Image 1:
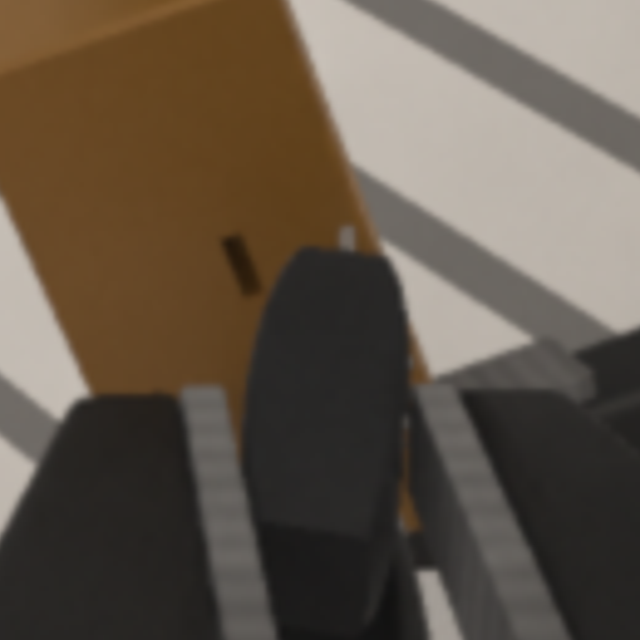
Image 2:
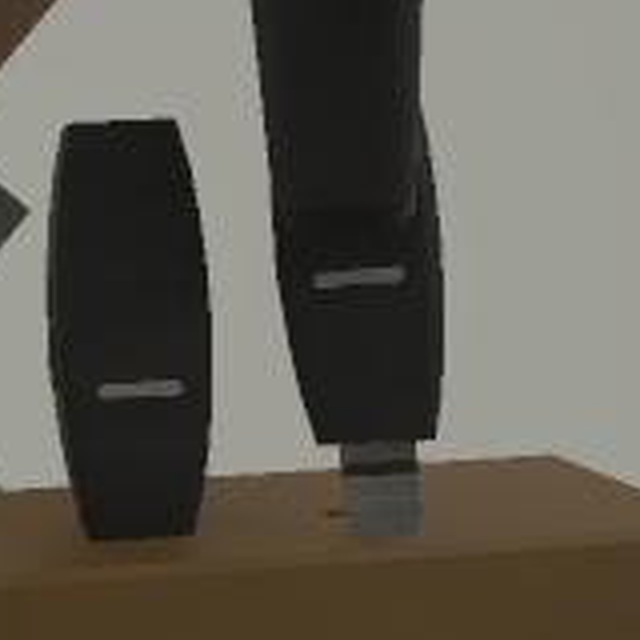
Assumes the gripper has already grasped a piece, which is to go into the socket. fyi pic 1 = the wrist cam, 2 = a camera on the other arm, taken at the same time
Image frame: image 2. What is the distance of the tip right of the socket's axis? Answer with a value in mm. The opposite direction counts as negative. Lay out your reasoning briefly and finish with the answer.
Tip at [386, 535], socket at [362, 511]
Gap along the axis ≈ 0.3 mm
Pushed straight in, it lands at [386, 541]
Its miss has a component of 22.9 px right
Scale that way ≈ 18.93 px/mm
Offset = 22.9 / 18.93 = 1.2 mm
=> 1.2

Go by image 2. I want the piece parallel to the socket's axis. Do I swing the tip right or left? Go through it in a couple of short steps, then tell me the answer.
Tip at [386, 535]
10 mm back along its center line: [368, 344]
If it were straight, that would be at [379, 344]
The difference has a component of 10.9 px left
At about 19.71 px/mm, that's 10.9 / 19.71 = 0.6 mm
Its rear end leans asin(0.6 / 10) = 3° that way, so its tip points right
=> Left

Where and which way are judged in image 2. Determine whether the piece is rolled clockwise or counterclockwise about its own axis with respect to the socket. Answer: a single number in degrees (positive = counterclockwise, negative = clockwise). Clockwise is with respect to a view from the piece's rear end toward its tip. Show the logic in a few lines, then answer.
Across its tip, its midline runs from [355, 536] to [416, 534]
Matched to the socket, that would run from [357, 537] to [414, 533]
So it's rolled about 21° clockwise
=> -21

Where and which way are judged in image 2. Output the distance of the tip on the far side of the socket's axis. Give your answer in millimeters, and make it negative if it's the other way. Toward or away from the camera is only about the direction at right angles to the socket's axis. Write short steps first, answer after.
Image 2: tip at [386, 535], socket at [362, 511]
Image 1: tip at [347, 248], socket at [242, 266]
Let g be the gap along the axis, d the offset away from image 2's camera, and s the offset to the right in image 2
s ≈ 1.2 mm
In image 2 it looks -1.2 mm out along the axis: 0.97 g + 0.24 d = -1.2
In image 1 it looks 6.4 mm across the axis (right is positive): -0.99 d + 0.1 s = 6.4
Solving: g = 0.3 mm, d = -6.3 mm
=> -6.3

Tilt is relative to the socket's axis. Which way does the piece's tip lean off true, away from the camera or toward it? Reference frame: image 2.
Toward

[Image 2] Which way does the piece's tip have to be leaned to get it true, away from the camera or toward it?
Away
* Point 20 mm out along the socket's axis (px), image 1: [271, 473]
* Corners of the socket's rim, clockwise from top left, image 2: [321, 511], [395, 506], [404, 512], [328, 517]
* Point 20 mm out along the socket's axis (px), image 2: [349, 160]
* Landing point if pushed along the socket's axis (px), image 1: [347, 246]

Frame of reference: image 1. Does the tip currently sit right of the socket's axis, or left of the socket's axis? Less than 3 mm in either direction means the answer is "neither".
Right
